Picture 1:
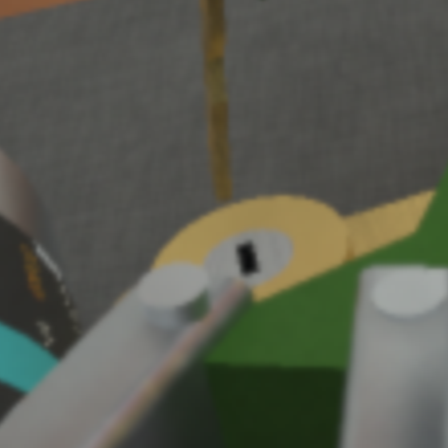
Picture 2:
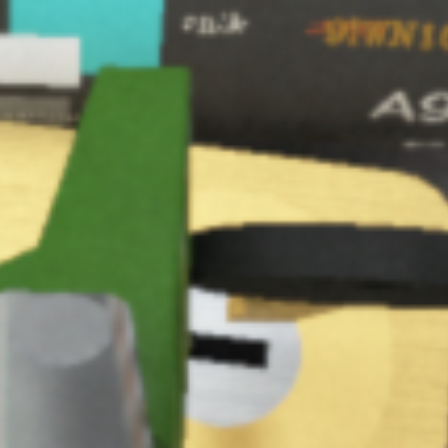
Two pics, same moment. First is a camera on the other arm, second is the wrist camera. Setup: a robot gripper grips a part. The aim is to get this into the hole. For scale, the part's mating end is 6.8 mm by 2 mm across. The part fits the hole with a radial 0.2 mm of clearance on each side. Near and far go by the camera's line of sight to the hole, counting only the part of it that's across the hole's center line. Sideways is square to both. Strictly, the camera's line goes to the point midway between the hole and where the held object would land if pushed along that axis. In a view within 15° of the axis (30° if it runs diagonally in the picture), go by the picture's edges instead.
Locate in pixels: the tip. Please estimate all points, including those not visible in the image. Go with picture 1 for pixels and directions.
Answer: (223, 197)
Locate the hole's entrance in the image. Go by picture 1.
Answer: (247, 259)
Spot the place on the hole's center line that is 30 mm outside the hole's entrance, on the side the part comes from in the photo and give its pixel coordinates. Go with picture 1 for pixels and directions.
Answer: (184, 64)
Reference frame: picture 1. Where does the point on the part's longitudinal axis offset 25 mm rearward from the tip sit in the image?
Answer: (212, 10)
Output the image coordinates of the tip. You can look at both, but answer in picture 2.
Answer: (239, 309)
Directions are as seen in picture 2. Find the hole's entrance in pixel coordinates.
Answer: (223, 350)
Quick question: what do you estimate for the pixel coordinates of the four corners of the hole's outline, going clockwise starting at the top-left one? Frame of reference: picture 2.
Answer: (181, 329), (269, 340), (266, 370), (177, 359)
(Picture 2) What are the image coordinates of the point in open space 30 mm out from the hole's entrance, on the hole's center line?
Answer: (256, 226)
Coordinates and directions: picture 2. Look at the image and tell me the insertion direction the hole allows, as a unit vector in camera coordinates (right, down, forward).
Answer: [-0.11, 0.34, 0.93]
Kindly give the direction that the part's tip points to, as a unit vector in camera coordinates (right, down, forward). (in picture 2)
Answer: [-0.22, 0.11, 0.97]
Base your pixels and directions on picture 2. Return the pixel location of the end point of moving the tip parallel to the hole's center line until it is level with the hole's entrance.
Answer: (230, 345)
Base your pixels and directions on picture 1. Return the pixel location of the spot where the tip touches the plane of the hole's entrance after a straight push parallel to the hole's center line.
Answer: (243, 258)
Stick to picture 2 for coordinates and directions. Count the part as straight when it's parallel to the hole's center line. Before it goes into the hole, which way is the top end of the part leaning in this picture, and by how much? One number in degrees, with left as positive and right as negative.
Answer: -10°
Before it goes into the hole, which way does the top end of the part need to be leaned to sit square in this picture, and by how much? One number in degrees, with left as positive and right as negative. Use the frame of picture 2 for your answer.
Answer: 10°
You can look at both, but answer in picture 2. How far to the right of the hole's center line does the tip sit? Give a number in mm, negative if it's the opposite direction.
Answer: 0.4
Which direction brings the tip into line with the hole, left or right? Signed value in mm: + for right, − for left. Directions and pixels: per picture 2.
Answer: -0.4
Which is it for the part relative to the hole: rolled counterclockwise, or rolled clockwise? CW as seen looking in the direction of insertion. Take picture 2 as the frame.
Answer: counterclockwise
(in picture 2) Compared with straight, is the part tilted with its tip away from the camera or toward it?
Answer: It's tilted with its tip away from the camera.
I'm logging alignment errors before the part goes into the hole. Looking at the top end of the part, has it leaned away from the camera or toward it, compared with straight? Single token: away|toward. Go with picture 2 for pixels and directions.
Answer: toward
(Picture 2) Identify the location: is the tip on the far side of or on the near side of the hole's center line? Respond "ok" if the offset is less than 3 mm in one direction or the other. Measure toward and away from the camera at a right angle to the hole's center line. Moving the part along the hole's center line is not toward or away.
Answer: ok
